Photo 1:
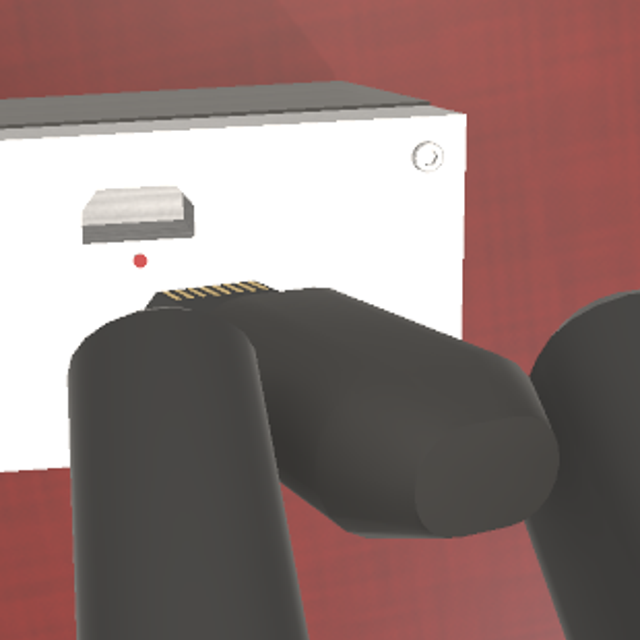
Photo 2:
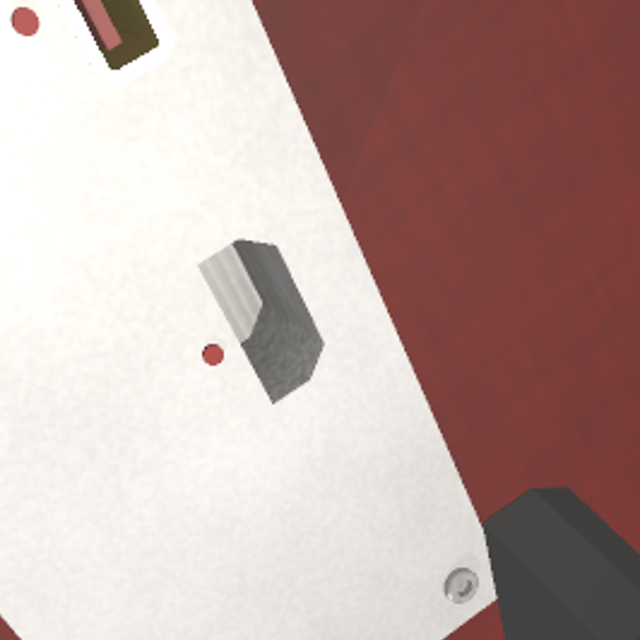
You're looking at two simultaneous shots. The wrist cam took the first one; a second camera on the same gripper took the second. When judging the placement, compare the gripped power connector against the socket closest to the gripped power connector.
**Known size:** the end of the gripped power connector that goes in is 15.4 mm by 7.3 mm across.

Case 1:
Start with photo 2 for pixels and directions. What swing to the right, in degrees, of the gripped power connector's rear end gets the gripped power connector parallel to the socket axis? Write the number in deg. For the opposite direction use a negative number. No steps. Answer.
-6
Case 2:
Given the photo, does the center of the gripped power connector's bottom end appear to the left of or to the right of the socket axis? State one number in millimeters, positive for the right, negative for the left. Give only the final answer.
-1.6
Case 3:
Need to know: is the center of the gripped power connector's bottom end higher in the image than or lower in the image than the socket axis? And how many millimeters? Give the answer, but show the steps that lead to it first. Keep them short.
Tip at (531, 557), socket at (269, 316)
Gap along the axis ≈ 46.3 mm
Pushed straight in, it lands at (259, 360)
Its miss has a component of 40.7 px toward the bottom of the picture
Scale that way ≈ 10.26 px/mm
Offset = 40.7 / 10.26 = 4.0 mm
Answer: lower, 4.0 mm
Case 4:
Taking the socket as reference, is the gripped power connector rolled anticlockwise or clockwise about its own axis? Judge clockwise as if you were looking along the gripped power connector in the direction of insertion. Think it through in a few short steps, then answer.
Across its tip, its midline runs from (492, 584) to (569, 529)
Matched to the socket, that would run from (492, 585) to (569, 529)
So it's rolled about 2° clockwise
Answer: clockwise
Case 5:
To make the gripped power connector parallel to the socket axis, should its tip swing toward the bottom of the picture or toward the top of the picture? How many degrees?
down, 17°
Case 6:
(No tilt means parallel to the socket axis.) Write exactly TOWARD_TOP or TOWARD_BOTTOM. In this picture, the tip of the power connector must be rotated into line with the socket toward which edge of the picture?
TOWARD_BOTTOM
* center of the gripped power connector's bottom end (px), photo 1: (205, 321)
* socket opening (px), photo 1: (137, 214)
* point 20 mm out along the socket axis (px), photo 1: (150, 242)
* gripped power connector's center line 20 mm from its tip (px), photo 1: (309, 378)
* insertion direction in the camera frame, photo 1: [-0.07, -0.24, 0.97]
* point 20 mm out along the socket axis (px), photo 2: (371, 384)
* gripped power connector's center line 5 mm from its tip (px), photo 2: (574, 600)
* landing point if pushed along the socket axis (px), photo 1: (161, 233)
